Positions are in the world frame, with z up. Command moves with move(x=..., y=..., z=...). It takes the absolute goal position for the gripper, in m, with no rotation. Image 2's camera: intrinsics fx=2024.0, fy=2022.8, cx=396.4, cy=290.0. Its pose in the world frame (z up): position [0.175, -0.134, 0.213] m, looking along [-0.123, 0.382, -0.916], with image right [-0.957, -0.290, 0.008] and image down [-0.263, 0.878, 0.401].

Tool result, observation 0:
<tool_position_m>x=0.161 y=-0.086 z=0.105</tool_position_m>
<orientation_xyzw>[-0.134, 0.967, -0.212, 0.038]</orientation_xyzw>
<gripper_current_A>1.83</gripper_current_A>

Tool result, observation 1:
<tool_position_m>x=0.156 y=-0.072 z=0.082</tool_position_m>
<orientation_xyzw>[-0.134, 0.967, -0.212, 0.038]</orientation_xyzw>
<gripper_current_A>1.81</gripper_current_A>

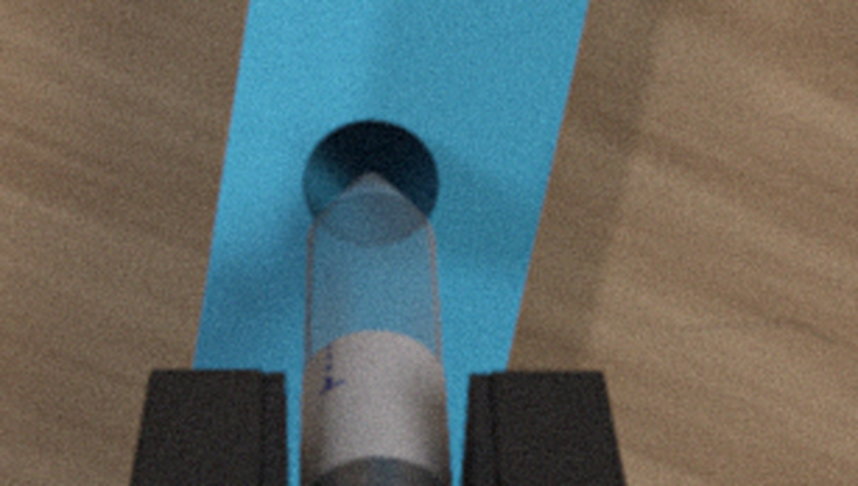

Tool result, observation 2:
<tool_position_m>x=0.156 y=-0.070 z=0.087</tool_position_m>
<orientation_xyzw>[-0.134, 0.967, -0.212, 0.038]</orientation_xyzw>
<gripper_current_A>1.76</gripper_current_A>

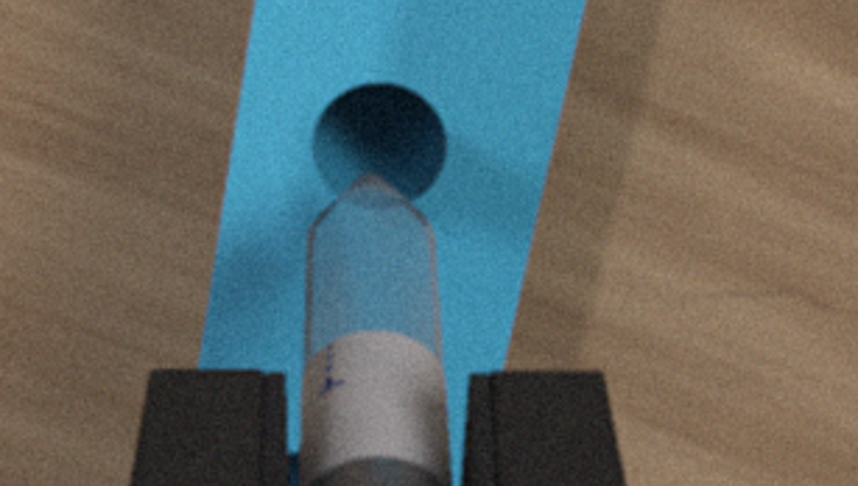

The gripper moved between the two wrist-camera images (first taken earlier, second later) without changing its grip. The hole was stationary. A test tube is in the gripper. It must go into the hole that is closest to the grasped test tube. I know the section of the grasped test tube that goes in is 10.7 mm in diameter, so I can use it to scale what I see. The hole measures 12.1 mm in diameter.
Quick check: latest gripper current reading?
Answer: 1.76 A
